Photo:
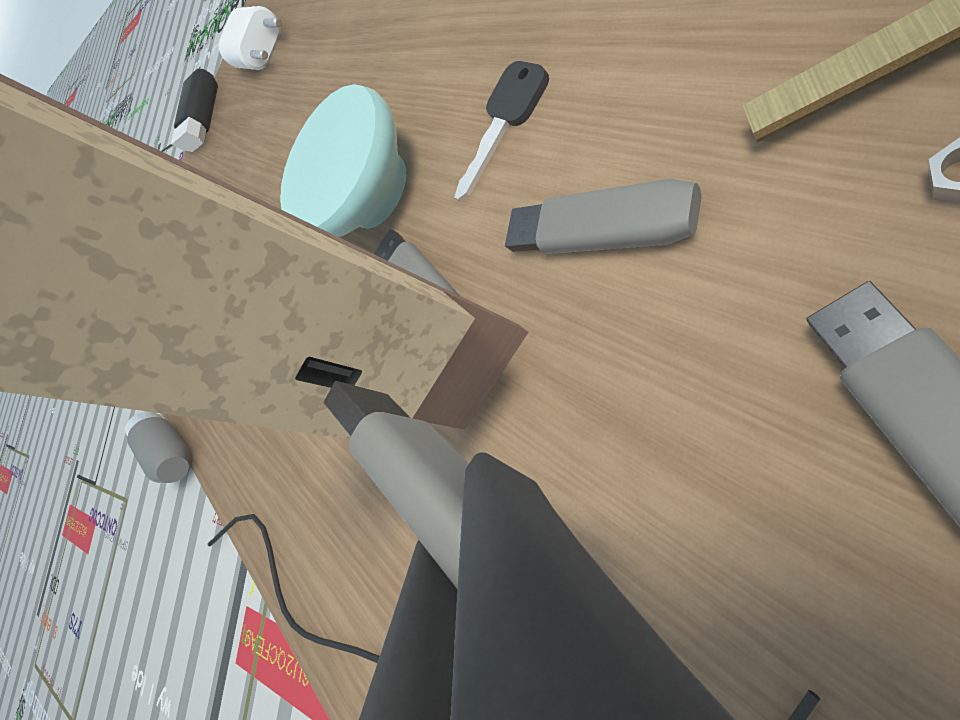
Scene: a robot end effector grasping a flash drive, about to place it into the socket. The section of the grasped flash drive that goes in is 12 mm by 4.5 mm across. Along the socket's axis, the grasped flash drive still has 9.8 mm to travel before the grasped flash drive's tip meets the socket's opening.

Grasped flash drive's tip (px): (356, 397)

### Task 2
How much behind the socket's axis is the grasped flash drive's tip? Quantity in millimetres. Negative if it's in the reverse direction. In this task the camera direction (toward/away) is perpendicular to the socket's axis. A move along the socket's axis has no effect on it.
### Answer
-1

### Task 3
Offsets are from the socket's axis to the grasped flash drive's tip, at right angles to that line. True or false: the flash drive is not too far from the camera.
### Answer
True
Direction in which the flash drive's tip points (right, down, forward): [-0.61, -0.47, 0.64]
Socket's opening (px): (330, 374)
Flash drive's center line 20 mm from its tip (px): (416, 465)
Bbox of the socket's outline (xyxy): [293, 355, 363, 392]

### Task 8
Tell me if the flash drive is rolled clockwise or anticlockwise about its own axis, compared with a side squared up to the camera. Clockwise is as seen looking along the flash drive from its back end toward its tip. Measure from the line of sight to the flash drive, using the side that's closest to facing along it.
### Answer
Anticlockwise

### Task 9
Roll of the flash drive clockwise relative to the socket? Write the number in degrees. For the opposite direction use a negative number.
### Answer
1
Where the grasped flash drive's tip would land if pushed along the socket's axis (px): (334, 368)
